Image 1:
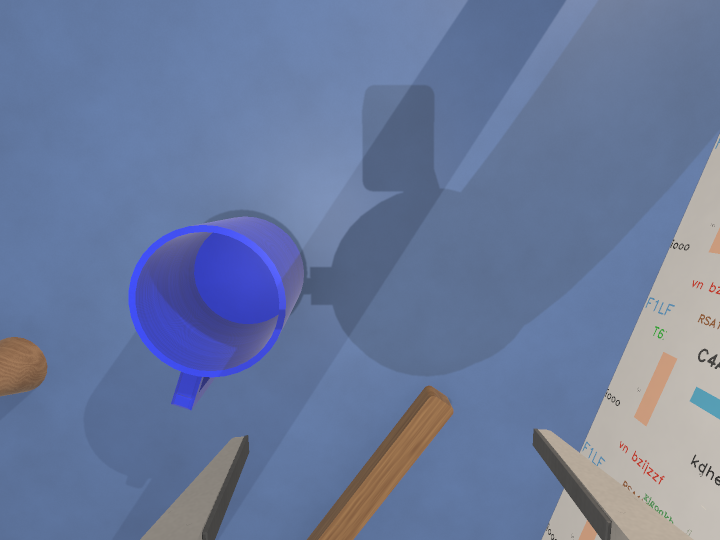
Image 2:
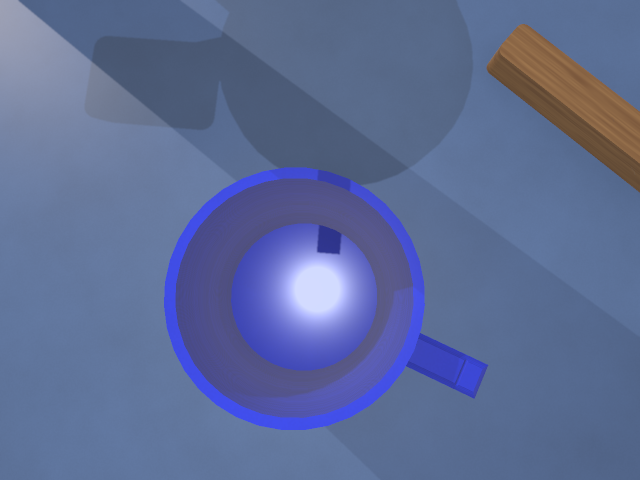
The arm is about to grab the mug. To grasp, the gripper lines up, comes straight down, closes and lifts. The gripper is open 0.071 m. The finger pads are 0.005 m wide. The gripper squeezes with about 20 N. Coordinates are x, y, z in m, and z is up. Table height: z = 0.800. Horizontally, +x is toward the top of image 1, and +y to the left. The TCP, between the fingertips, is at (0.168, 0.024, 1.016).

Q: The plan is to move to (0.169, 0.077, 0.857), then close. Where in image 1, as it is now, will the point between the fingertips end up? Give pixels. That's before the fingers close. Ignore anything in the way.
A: (278, 295)

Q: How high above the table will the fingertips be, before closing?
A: 0.057 m

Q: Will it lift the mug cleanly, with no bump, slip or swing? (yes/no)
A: yes

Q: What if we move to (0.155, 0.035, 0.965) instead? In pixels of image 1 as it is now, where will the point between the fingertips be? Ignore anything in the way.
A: (347, 397)

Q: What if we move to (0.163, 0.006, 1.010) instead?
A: (457, 444)

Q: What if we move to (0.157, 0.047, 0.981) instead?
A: (310, 414)

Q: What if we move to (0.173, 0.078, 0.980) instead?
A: (216, 369)

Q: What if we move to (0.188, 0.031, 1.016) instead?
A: (364, 363)

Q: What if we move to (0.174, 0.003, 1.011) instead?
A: (470, 408)

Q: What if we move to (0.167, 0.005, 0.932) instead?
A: (418, 338)

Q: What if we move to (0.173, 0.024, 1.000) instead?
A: (386, 395)
